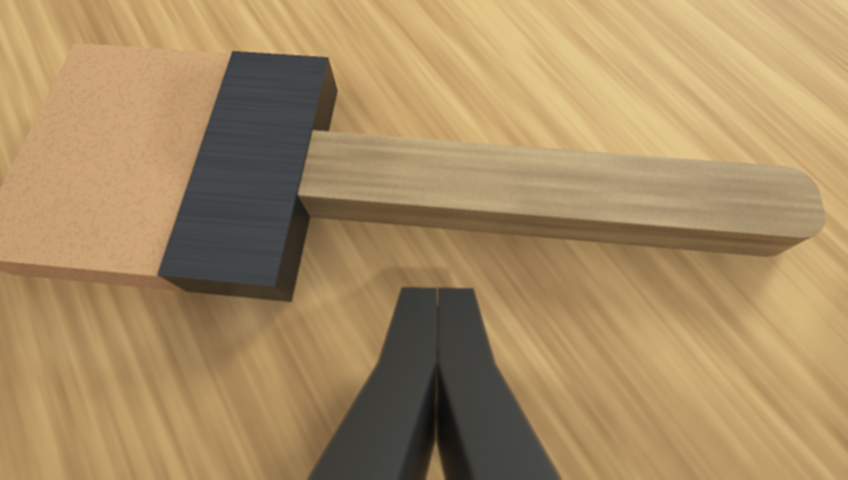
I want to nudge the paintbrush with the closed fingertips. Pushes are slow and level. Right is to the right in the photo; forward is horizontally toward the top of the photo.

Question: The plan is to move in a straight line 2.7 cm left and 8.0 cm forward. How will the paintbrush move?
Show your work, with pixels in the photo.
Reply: The push goes from (437, 324) to (338, 44).
In the photo, it goes mostly up.
The center of mass is at (304, 173).
The push's line passes right of the center of mass.
Pushing up, right of the center of mass, turns it counterclockwise.
Answer: It slides, and turns counterclockwise by about 40° (seen from above).

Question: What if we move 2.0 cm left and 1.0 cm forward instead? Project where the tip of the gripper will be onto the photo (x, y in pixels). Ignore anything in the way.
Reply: (347, 281)

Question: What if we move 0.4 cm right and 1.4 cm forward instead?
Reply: (452, 264)
